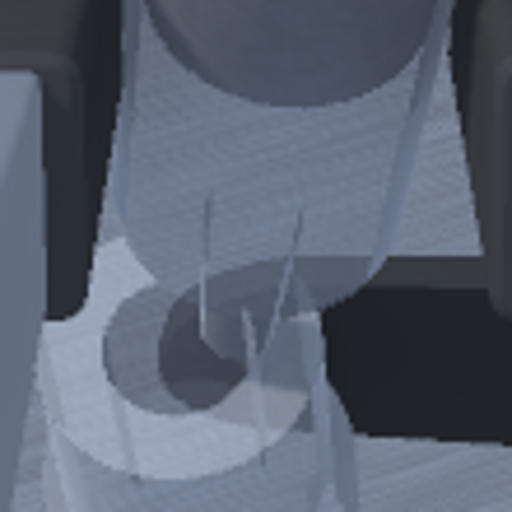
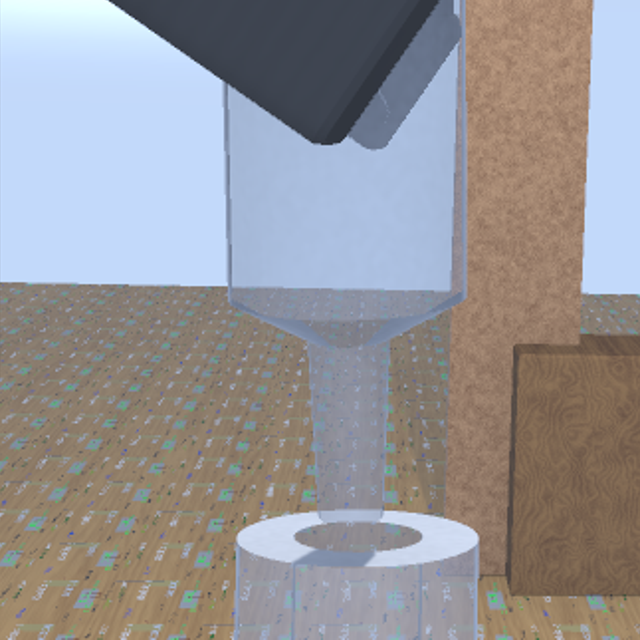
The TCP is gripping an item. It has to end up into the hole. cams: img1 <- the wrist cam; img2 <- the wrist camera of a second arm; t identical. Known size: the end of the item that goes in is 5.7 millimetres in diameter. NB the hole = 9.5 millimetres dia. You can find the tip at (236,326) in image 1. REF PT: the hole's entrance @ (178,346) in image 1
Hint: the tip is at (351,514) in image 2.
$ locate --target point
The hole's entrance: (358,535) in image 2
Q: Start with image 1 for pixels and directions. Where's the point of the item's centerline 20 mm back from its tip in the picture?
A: (264,146)
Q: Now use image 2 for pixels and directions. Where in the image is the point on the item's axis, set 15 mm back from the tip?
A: (348,305)
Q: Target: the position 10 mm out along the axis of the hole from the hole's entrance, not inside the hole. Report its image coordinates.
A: (361,399)
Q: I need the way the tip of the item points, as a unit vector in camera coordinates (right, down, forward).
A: [0.00, 0.99, 0.10]
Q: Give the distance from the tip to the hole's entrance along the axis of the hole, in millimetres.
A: 2.4
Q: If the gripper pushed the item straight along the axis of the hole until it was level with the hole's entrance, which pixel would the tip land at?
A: (350,548)
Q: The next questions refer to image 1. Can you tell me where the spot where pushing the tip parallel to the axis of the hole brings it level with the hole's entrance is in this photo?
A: (239,346)
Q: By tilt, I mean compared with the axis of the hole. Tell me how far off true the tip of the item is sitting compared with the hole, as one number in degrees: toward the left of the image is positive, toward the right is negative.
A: 8°
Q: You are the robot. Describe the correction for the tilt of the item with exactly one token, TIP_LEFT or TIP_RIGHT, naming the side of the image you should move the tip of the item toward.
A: TIP_RIGHT
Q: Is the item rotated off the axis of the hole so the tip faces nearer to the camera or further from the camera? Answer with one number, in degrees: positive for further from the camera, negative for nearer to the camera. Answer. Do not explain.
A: 2
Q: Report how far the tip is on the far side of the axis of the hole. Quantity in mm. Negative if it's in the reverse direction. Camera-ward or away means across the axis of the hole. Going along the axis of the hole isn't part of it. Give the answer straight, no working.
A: -0.7
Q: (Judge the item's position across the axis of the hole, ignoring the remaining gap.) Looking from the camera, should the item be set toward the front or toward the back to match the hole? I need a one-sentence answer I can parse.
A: It should be set toward the back.
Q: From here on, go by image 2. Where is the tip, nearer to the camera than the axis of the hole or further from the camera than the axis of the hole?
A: Nearer
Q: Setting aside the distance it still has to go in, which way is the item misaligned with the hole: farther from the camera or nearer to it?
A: Nearer
